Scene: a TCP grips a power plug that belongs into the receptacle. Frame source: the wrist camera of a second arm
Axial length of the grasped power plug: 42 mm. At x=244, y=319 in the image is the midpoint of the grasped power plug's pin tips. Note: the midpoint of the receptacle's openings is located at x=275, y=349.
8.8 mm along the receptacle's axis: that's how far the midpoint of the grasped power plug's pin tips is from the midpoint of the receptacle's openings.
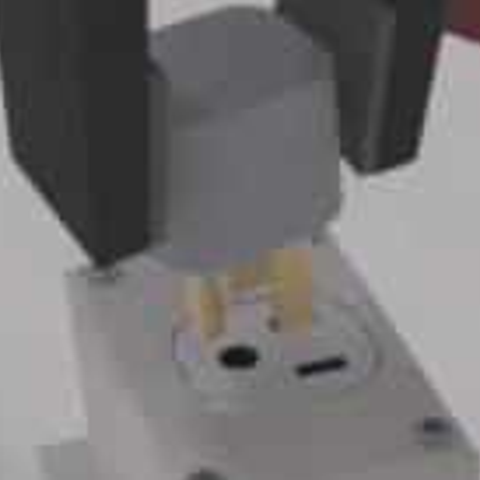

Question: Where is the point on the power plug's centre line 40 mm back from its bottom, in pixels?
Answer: x=212, y=64

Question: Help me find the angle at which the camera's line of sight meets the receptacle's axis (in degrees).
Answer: 54°

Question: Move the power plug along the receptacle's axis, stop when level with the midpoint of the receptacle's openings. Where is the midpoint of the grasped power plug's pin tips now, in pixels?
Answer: x=247, y=368

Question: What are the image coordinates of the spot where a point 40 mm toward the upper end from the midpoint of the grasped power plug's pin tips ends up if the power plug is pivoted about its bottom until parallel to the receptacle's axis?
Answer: x=228, y=61

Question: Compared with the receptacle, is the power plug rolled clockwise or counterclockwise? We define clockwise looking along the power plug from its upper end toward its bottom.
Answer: counterclockwise

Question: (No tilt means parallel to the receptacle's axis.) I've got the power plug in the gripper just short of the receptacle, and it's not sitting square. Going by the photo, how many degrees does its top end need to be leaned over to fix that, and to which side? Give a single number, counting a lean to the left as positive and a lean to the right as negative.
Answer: -3°

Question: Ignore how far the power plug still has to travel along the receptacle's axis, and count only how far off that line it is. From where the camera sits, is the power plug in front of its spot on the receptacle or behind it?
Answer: in front

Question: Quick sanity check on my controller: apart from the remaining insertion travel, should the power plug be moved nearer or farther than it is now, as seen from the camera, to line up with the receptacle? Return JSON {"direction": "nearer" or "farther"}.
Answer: {"direction": "farther"}

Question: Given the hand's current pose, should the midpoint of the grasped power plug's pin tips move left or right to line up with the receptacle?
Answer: right

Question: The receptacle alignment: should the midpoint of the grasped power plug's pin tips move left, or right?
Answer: right

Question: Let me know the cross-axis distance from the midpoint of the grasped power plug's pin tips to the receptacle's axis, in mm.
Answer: 6.3 mm
